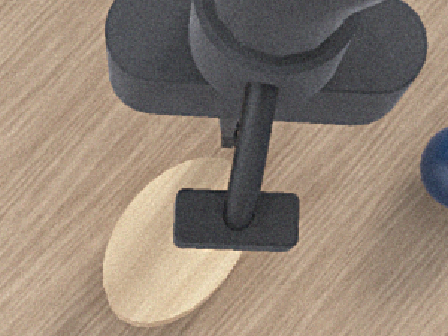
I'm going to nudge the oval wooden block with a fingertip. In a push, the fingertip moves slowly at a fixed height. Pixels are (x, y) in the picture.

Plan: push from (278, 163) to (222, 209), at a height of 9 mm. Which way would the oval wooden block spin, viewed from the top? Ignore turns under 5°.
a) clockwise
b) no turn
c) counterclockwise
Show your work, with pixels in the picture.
In the picture, it goes mostly left.
The center of mass is at (178, 242).
The push's line passes through the center of mass.
Pushing left, through the center of mass, slides it with almost no turn.
Answer: b
